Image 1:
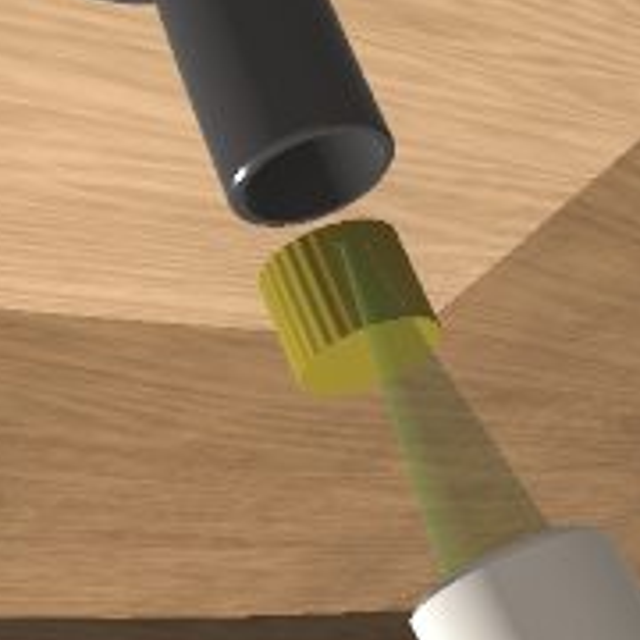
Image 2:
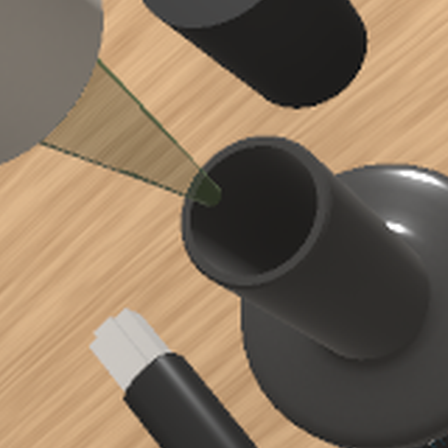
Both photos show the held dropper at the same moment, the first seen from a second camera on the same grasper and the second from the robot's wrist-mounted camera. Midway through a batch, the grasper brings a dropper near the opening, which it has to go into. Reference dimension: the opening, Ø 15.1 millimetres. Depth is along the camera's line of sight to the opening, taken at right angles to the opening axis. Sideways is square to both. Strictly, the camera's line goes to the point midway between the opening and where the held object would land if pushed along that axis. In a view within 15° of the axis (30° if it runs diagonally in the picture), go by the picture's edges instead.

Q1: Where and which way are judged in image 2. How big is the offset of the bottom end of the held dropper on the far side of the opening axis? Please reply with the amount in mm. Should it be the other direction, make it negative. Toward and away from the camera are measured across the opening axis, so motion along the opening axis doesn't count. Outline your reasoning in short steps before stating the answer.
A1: Image 2: leading end at [212, 196], opening at [252, 210]
Image 1: leading end at [349, 240], opening at [314, 178]
Let g be the gap along the axis, d the offset away from image 2's camera, and s the offset downward in image 2
s ≈ 1.3 mm
In image 2 it looks 4.1 mm out along the axis: 0.52 g + 0.86 d - 0.01 s = 4.1
In image 1 it looks 7.0 mm out along the axis: 0.87 g + 0.4 d + 0.28 s = 7.0
Solving: g = 7.5 mm, d = 0.2 mm
So: +0.2
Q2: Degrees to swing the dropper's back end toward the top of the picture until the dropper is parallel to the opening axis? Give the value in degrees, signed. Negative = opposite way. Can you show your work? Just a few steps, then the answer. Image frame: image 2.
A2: Leading end at [212, 196]
30 mm back along its center line: [48, 87]
If it were straight, that would be at [48, 87]
The difference has a component of 0.8 px toward the bottom of the picture
At about 12.05 px/mm, that's 0.8 / 12.05 = 0.1 mm
Its back end leans asin(0.1 / 30) = 0° that way
So: 0
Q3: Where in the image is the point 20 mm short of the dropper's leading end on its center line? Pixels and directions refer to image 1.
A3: [431, 416]
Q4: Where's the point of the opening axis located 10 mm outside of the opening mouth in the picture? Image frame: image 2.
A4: [210, 180]
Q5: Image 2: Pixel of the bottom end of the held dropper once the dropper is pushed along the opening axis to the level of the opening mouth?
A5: [242, 217]
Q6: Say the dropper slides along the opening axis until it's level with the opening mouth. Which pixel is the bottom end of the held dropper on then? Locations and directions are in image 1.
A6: [323, 180]
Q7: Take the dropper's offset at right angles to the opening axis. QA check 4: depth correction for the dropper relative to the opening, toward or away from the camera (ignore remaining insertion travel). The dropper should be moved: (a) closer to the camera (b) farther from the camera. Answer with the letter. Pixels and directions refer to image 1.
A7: a
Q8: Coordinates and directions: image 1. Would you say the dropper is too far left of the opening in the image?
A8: No
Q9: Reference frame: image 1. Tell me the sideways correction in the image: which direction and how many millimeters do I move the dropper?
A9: Left, 0.8 mm
